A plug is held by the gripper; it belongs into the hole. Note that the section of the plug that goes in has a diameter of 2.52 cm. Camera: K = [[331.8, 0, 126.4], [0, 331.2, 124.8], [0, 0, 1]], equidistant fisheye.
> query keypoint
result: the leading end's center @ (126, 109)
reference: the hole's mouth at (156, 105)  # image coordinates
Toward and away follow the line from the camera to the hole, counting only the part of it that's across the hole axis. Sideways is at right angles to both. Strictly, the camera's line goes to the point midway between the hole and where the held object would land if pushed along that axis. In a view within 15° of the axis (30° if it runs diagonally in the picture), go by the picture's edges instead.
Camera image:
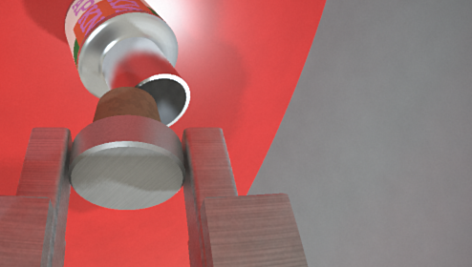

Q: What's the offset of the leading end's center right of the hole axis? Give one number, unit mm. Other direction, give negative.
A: -10.6
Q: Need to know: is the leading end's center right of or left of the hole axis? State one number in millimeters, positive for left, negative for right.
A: 10.6
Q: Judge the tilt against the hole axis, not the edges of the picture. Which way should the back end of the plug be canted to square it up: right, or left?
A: It should be canted right.
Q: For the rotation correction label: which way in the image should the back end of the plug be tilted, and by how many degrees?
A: Right, 16.9°
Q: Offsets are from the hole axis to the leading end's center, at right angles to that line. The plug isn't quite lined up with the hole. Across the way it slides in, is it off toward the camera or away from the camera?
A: toward
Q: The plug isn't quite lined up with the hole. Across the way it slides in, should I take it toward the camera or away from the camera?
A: away
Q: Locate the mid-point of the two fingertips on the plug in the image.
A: (126, 143)
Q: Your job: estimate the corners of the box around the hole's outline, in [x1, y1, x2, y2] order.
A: [125, 78, 186, 130]
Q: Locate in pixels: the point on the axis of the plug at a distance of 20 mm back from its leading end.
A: (126, 152)
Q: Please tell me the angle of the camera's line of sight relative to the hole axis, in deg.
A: 44.2
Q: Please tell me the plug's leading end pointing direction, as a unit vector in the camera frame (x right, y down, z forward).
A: [0.00, -0.72, 0.69]
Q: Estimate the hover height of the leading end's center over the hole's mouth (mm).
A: 5.1
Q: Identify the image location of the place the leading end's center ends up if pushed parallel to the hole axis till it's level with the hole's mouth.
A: (122, 101)
